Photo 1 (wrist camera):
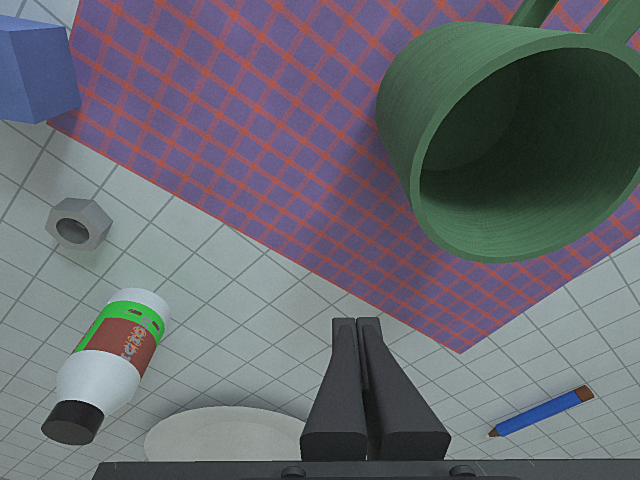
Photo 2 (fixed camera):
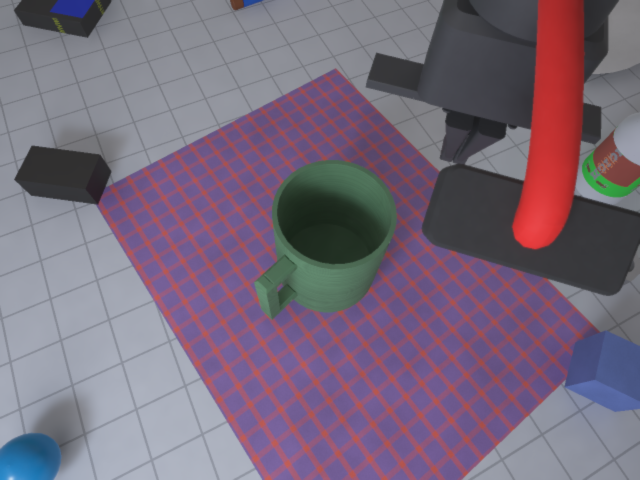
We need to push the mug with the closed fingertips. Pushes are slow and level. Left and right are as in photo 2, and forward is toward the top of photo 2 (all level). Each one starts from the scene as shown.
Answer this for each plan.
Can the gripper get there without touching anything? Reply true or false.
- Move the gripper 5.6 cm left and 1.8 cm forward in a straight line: true
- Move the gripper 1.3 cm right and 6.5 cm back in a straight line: true
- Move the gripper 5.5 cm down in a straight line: true
